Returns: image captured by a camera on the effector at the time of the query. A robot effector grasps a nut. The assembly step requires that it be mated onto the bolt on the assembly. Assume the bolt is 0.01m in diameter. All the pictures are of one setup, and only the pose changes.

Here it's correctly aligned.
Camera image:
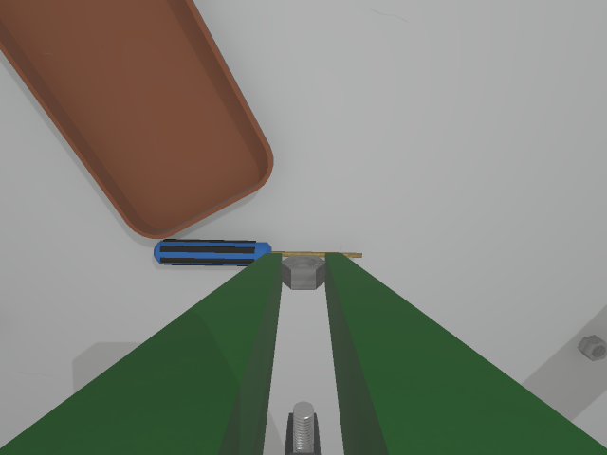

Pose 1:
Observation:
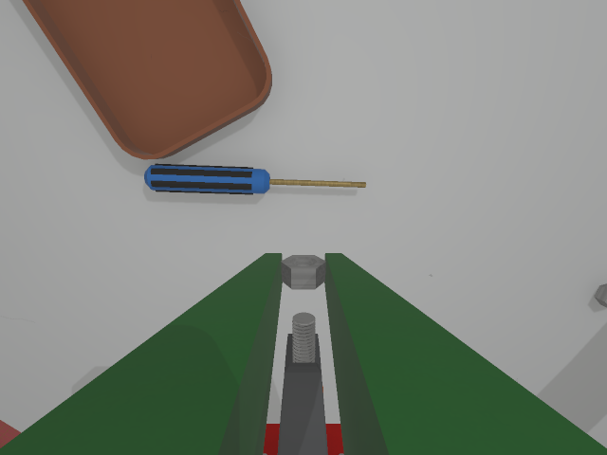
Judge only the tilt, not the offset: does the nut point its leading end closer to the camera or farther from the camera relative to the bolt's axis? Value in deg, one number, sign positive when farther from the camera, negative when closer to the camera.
0
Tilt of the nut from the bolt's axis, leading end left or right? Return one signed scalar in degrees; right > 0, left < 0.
0
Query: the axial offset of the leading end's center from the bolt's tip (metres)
0.0166

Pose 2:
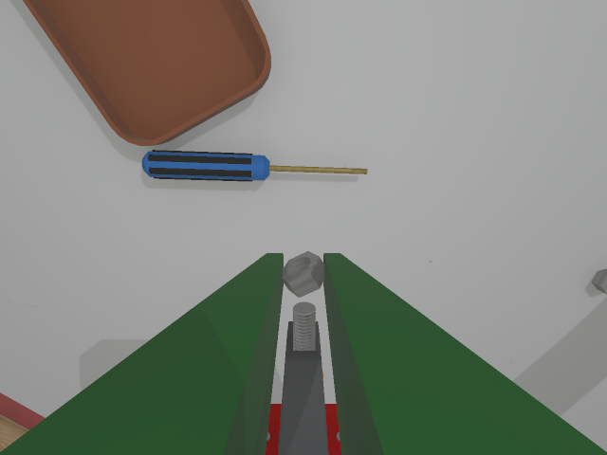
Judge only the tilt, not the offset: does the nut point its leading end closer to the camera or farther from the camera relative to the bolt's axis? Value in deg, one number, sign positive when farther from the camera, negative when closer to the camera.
10
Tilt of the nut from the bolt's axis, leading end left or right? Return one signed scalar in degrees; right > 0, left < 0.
28
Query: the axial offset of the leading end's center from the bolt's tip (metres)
0.0128

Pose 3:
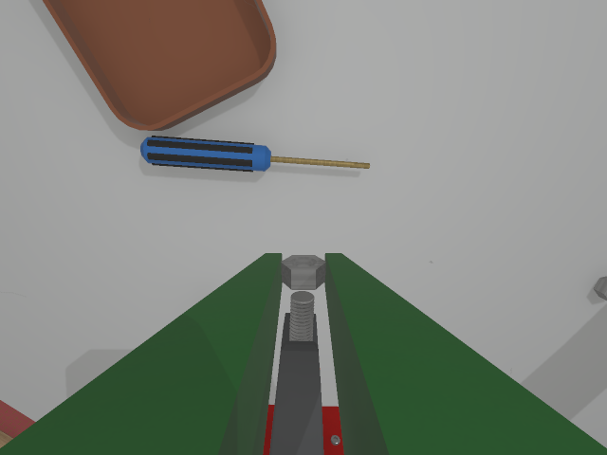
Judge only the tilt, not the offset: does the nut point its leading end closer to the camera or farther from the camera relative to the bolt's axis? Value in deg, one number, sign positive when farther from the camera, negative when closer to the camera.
0
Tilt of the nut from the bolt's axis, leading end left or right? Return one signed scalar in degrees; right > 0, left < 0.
2
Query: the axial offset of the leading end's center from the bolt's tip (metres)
0.0059

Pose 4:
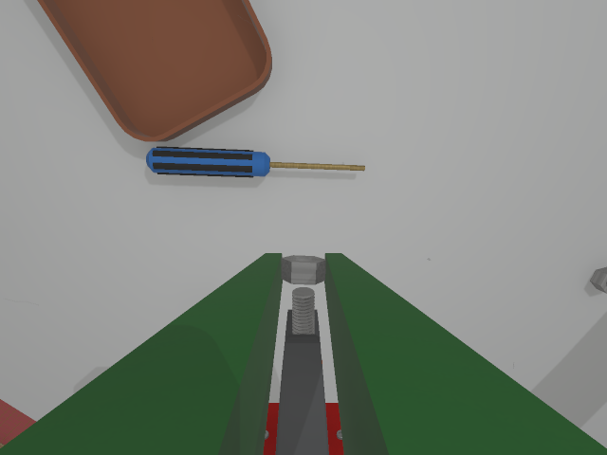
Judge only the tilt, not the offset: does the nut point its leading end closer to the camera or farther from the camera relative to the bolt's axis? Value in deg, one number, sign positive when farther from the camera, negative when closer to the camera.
-10
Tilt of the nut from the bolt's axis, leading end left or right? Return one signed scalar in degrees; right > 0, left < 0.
-3
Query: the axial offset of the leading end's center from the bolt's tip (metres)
0.0082

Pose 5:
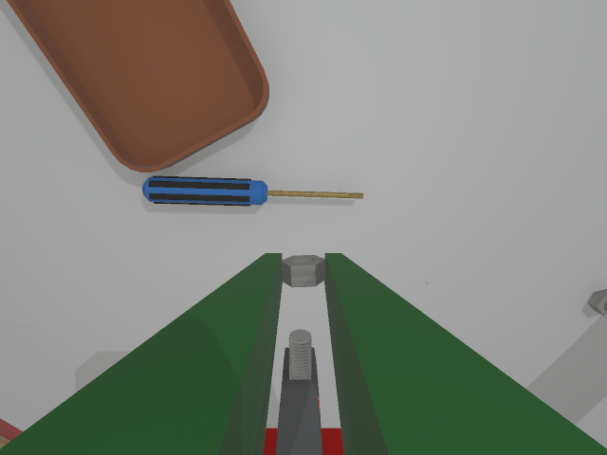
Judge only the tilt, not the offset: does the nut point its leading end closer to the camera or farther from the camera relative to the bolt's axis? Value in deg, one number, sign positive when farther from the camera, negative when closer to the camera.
-7
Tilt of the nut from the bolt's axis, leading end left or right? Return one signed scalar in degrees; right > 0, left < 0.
2
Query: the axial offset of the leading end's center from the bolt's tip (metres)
0.0261
